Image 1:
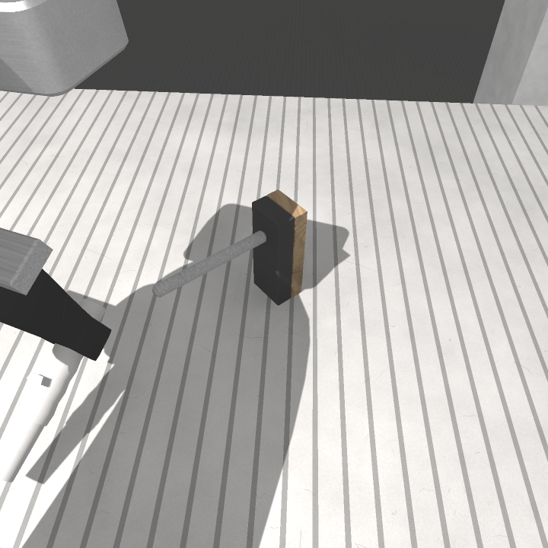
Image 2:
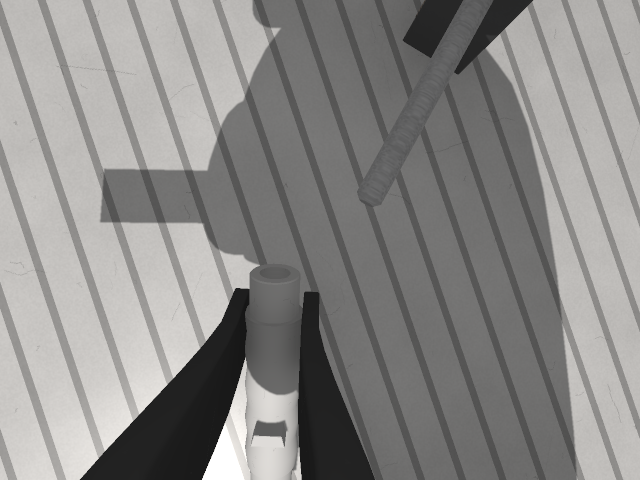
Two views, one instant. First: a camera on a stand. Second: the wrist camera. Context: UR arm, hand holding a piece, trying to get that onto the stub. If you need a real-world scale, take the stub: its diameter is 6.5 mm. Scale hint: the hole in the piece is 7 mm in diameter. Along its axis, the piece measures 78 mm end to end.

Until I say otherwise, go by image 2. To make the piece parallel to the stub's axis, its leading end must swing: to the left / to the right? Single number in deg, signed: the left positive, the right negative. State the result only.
-25

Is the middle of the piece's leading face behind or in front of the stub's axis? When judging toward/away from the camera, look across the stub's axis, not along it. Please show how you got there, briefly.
Image 2: leading end at (275, 272), stub at (366, 203)
Image 1: leading end at (94, 303), stub at (154, 292)
Let g be the gap along the axis, d the offset away from image 2's camera, and s the offset to the right in image 2
s ≈ -10.5 mm
In image 2 it looks 23.6 mm out along the axis: 0.98 g + 0.2 d + 0.01 s = 23.6
In image 1 it looks -8.1 mm across the axis (down is positive): 0.71 d + 0.7 s = -8.1
Solving: g = 24.4 mm, d = -1.1 mm
So: in front

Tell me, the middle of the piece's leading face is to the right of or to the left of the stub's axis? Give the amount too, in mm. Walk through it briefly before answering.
Leading end at (275, 272), stub at (366, 203)
Gap along the axis ≈ 24.5 mm
Pushed straight on, it lands at (327, 180)
Its miss has a component of 44.9 px to the left
Scale that way ≈ 4.29 px/mm
Offset = 44.9 / 4.29 = 10.5 mm
So: left, 10.5 mm

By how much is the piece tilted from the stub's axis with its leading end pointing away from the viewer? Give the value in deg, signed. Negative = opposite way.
-26

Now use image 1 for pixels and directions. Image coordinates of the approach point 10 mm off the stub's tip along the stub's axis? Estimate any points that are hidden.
(134, 303)

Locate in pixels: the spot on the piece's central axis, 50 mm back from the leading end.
(36, 410)

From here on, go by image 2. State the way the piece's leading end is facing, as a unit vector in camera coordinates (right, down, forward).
[0.05, -0.94, -0.33]

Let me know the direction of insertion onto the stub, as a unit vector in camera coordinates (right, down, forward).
[0.49, -0.87, 0.09]

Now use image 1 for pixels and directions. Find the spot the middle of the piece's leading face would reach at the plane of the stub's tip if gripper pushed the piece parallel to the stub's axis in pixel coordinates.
(142, 279)

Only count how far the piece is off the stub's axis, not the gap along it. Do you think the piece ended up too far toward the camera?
No
